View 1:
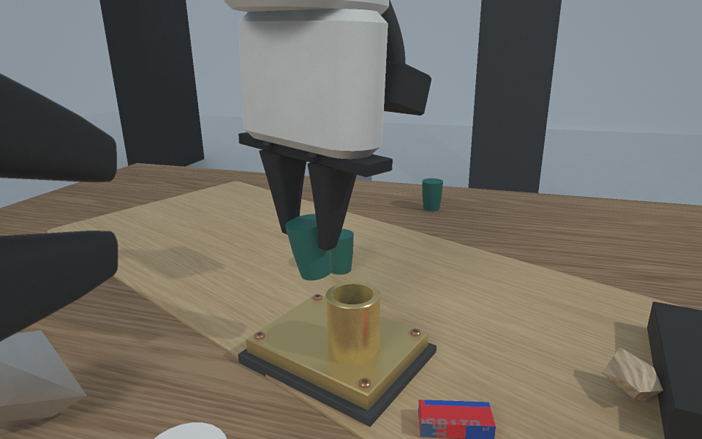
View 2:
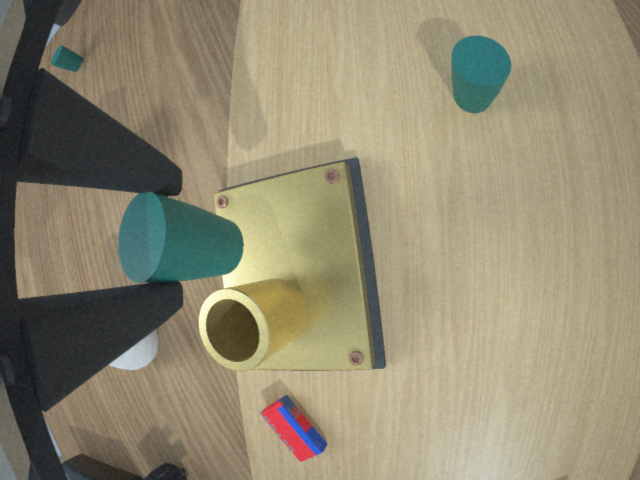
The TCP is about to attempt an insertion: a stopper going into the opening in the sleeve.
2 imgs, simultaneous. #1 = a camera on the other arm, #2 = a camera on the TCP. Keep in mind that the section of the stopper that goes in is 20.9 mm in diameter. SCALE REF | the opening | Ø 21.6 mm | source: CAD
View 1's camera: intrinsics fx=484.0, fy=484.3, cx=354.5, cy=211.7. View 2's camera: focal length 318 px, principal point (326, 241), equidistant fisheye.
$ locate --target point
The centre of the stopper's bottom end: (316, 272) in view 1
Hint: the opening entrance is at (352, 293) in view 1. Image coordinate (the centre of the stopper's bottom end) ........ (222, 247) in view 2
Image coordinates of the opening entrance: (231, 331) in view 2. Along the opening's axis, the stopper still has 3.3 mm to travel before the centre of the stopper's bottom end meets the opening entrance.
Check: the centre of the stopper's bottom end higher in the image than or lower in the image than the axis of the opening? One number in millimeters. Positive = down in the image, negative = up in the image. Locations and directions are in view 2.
-26.6
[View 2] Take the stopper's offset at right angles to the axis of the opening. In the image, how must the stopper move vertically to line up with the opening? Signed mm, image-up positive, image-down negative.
-26.6 mm
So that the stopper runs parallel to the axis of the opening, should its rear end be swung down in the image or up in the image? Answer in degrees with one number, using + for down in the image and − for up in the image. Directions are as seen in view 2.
6
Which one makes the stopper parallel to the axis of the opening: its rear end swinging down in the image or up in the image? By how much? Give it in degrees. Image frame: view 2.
Down, 6°
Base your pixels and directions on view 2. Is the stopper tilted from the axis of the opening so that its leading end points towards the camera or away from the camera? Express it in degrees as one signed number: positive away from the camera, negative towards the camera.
-5
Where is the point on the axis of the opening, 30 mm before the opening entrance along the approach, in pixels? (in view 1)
(352, 240)
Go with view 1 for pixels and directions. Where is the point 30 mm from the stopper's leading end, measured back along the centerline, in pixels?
(306, 223)
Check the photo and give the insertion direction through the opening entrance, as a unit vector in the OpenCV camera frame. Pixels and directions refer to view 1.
[0.01, 0.94, 0.34]
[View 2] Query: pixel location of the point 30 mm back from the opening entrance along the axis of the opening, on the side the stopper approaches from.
(166, 357)
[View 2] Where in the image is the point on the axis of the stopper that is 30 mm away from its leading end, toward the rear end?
(141, 236)
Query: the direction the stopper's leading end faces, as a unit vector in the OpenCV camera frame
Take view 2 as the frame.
[0.41, 0.10, 0.91]
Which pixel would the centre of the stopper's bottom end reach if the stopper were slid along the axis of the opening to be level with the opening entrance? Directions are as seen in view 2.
(228, 247)
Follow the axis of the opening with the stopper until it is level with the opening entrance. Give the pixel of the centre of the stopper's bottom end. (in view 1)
(316, 277)
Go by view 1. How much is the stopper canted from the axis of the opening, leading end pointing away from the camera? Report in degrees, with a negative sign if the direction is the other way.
1
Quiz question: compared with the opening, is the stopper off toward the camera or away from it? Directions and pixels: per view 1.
Away from it
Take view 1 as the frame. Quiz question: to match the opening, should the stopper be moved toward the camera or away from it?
Toward it
